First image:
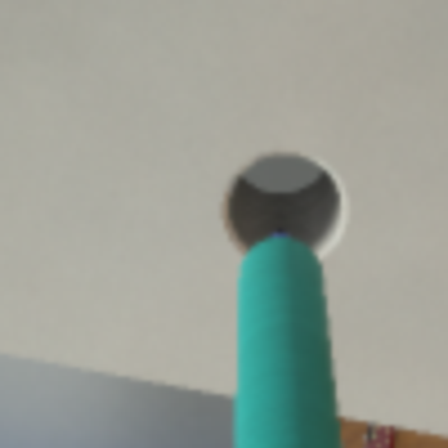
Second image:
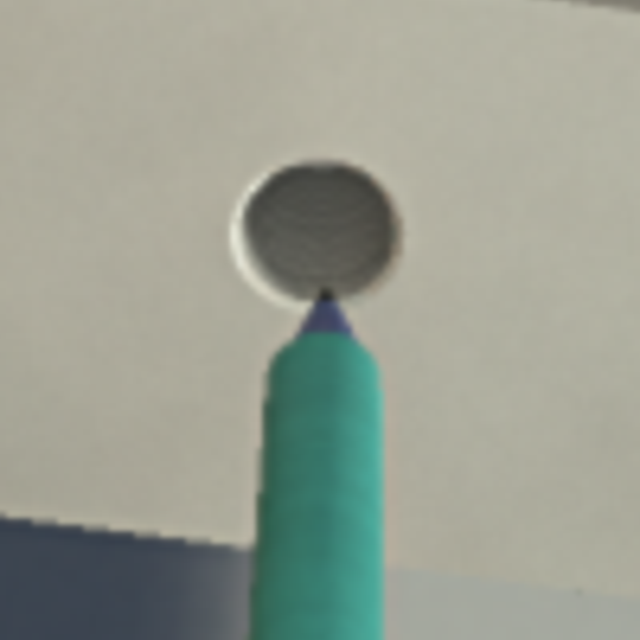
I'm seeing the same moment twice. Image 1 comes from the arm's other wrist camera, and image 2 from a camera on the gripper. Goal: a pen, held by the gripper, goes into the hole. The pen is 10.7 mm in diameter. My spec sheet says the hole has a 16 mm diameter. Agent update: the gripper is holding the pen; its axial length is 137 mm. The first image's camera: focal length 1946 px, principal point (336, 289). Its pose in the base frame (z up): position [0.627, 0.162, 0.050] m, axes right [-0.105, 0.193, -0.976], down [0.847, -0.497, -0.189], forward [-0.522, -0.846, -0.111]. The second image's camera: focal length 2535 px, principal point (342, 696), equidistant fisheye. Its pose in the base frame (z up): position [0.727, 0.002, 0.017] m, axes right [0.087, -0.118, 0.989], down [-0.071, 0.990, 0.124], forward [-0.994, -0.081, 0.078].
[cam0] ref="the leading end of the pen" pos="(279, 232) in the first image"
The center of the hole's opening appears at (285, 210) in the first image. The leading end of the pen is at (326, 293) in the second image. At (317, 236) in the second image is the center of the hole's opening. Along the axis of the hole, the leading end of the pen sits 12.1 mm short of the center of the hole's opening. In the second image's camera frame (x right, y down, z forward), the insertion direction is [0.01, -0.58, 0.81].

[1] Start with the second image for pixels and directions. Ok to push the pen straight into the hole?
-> Yes. It's lined up and straight, so guide it straight in.

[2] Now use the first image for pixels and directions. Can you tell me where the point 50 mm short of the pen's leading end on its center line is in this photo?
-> (285, 370)

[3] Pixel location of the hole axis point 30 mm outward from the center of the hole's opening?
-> (289, 279)

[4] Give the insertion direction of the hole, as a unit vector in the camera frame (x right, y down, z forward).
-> [-0.04, -0.33, 0.94]

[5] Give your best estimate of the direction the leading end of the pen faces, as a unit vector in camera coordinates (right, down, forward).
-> [-0.04, -0.33, 0.94]

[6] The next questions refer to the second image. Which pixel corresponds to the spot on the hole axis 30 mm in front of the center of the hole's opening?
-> (311, 376)

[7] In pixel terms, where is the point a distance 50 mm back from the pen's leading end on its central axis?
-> (318, 567)

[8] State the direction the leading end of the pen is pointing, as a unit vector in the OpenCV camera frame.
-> [0.01, -0.58, 0.81]

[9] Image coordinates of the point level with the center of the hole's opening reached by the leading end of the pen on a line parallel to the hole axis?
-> (328, 240)

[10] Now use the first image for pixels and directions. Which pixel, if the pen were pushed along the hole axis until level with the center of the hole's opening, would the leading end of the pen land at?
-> (277, 206)
